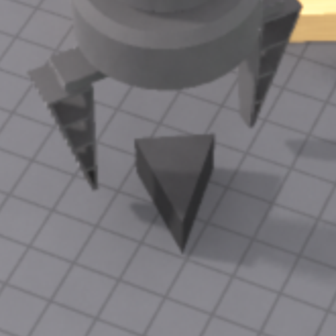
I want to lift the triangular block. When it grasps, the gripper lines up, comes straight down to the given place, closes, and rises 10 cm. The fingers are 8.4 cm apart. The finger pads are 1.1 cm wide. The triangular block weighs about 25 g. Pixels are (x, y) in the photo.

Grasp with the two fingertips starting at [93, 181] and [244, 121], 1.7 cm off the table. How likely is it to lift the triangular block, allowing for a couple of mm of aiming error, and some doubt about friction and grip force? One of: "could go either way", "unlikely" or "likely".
could go either way
